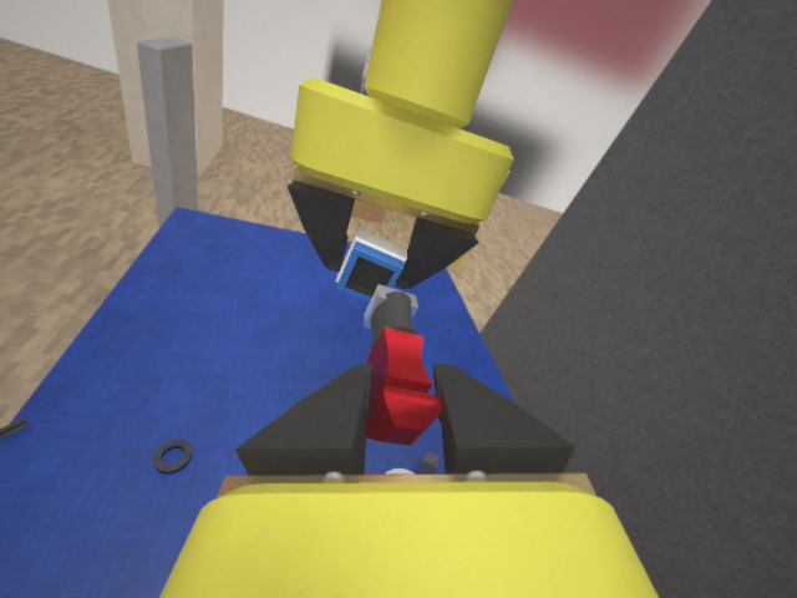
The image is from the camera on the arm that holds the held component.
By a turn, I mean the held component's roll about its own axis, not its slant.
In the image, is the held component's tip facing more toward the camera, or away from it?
Away

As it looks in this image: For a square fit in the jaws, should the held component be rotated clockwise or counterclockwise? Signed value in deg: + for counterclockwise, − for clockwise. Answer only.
24
